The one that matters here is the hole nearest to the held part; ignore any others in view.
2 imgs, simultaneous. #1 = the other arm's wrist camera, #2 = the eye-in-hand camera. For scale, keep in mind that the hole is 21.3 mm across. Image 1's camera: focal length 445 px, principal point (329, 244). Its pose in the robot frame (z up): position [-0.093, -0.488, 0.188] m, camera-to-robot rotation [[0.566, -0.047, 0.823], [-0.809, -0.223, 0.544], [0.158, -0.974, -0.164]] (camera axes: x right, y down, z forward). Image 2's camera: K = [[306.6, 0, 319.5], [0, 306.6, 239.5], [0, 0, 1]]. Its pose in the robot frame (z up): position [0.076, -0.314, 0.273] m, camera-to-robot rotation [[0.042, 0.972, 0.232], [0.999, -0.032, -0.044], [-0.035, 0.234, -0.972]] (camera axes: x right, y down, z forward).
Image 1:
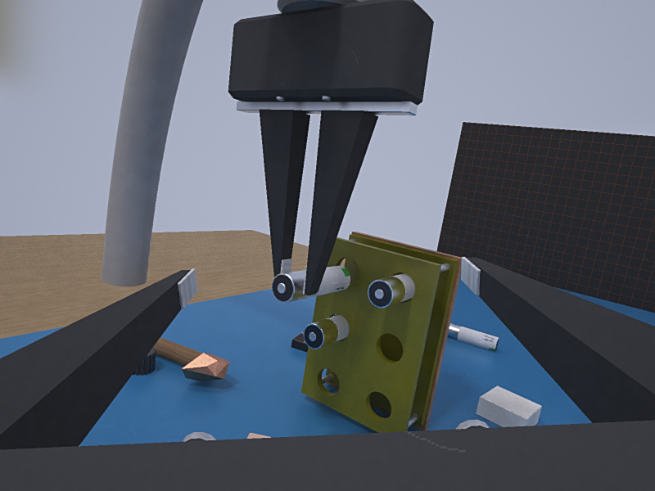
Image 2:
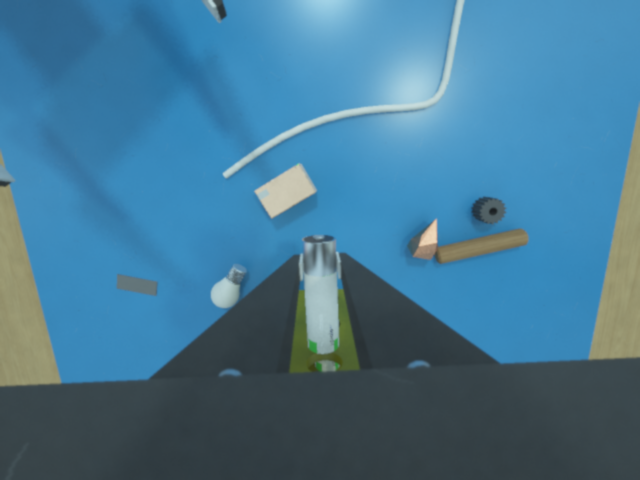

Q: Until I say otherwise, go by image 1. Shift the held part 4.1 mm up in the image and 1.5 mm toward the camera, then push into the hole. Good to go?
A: Yes. It's already straight, so go ahead.
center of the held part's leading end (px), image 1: (340, 278)
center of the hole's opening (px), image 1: (347, 271)
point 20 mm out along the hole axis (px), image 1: (332, 273)
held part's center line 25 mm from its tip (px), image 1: (320, 281)
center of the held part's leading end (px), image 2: (323, 344)
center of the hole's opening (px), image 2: (324, 362)
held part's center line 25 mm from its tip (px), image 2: (321, 306)
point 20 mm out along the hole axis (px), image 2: (323, 331)
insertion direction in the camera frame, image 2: [0.04, 0.97, 0.23]
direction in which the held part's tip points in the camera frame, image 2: [0.04, 0.97, 0.25]
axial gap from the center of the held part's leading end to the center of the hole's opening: 8.8 mm
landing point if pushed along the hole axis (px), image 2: (324, 358)
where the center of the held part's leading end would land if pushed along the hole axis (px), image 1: (346, 276)
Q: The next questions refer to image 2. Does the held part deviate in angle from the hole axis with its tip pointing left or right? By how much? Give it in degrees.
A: 0 deg
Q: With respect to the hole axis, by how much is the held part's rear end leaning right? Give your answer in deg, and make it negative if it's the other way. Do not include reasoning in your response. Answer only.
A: 0
